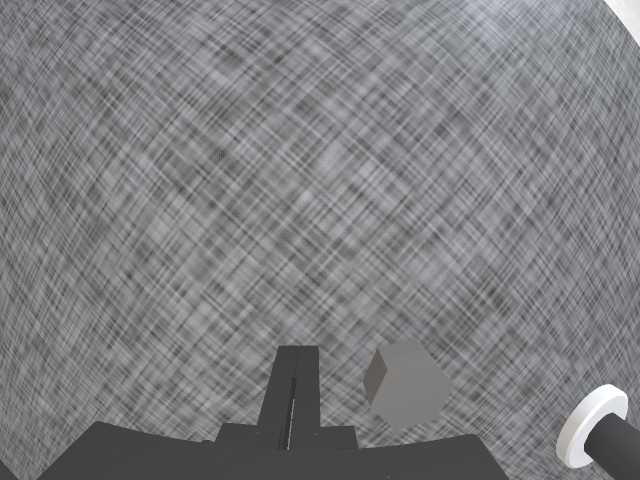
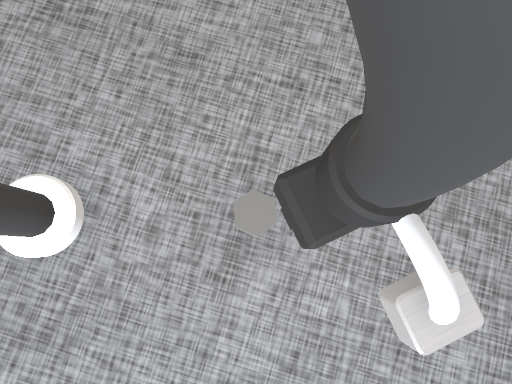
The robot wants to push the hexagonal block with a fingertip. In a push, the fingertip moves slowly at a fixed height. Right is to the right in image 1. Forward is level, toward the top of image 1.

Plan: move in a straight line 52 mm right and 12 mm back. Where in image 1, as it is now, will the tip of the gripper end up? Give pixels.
[389, 372]

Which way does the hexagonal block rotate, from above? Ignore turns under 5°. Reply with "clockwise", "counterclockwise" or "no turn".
clockwise
